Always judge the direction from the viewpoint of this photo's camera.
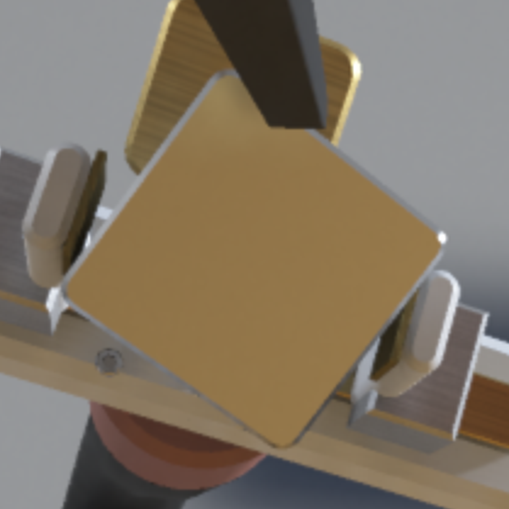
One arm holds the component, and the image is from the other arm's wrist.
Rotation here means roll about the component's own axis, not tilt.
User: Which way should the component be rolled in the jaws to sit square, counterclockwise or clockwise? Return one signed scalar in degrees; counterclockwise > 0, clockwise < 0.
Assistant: +18
